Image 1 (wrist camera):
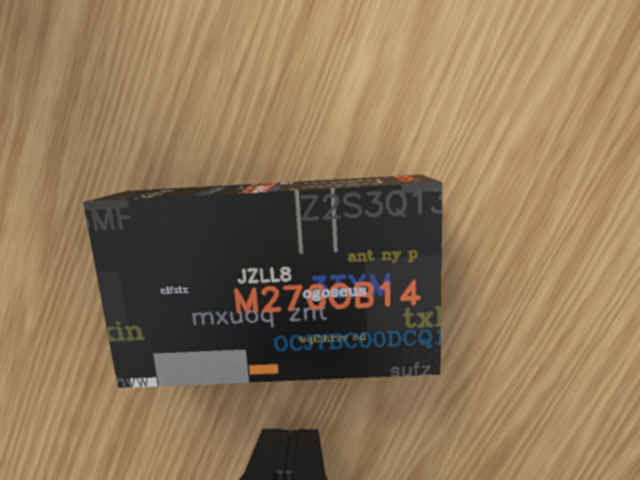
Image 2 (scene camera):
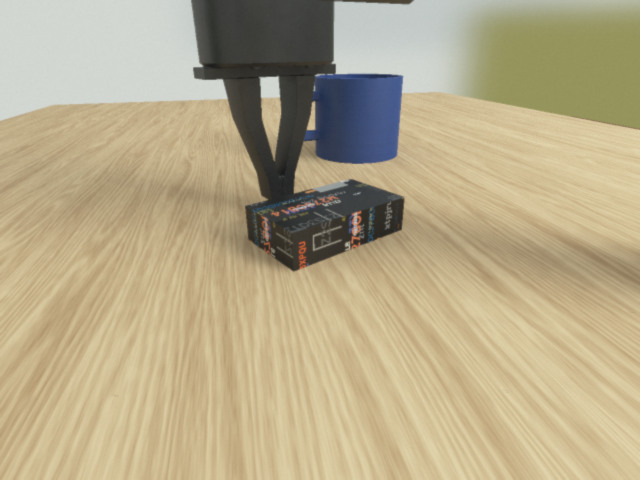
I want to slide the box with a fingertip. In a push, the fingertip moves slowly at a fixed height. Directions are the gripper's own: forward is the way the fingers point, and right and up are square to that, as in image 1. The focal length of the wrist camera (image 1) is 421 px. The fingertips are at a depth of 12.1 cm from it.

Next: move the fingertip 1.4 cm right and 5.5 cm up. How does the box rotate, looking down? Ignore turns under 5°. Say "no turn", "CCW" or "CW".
CCW

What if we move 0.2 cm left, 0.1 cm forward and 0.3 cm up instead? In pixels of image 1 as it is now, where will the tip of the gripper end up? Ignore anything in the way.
(282, 443)

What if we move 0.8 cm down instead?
(291, 478)

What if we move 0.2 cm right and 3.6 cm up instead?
(296, 338)
